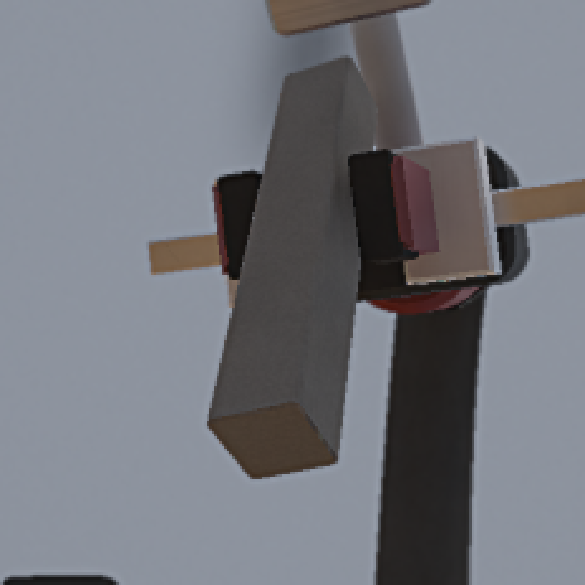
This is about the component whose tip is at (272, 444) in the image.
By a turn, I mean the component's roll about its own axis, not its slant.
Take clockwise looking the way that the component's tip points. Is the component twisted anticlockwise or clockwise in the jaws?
clockwise
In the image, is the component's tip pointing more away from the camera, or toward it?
toward
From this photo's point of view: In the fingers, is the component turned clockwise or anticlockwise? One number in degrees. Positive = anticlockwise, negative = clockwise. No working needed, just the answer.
9
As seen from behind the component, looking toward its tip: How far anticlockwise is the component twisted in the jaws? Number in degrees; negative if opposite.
-9
